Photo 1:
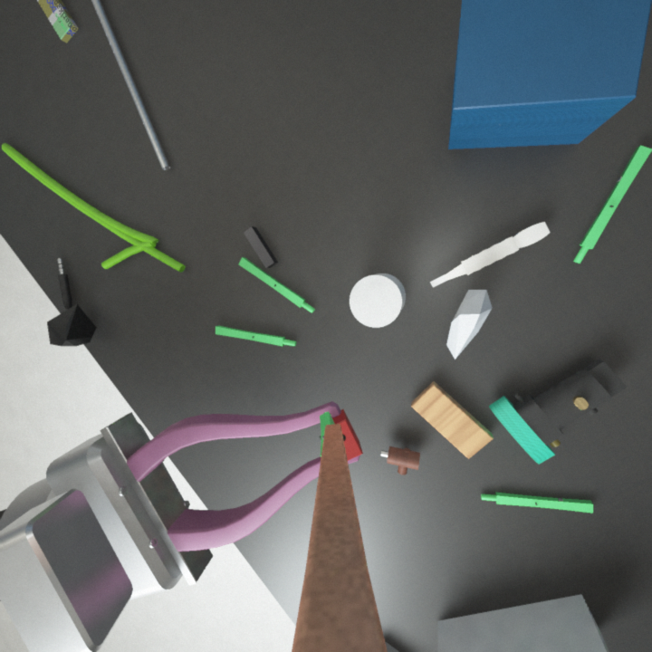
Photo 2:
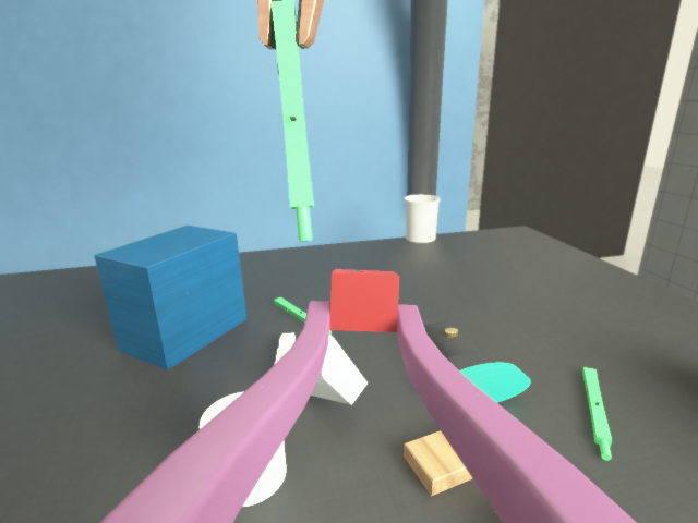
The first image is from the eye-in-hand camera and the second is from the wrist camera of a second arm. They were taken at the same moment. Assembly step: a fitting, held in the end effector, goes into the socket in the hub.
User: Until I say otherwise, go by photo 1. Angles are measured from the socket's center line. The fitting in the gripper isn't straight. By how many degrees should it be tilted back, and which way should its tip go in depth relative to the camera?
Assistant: 9°, tip toward the camera
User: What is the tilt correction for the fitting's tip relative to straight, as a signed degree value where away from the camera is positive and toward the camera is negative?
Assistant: -9°
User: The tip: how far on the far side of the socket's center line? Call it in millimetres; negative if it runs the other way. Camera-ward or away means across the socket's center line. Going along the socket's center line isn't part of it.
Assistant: -14
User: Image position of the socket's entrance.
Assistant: (341,438)
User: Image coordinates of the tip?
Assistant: (326,416)
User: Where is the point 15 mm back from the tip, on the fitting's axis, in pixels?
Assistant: (327,422)
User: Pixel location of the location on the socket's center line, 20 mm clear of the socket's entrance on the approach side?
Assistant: (345,456)
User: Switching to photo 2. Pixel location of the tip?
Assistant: (305,240)
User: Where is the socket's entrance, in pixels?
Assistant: (357,271)
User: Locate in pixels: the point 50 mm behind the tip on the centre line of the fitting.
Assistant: (289,66)
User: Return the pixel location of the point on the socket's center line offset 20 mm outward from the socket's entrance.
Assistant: (360,201)
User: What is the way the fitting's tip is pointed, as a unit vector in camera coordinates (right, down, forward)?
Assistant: [0.09, 1.00, 0.00]
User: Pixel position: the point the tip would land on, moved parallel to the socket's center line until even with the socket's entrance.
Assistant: (304,269)
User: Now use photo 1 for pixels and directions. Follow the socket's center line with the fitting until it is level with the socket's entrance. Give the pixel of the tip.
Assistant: (326,410)
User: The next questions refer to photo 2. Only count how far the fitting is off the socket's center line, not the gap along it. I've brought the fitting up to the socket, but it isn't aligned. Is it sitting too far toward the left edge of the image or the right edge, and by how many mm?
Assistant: The left edge, 15 mm
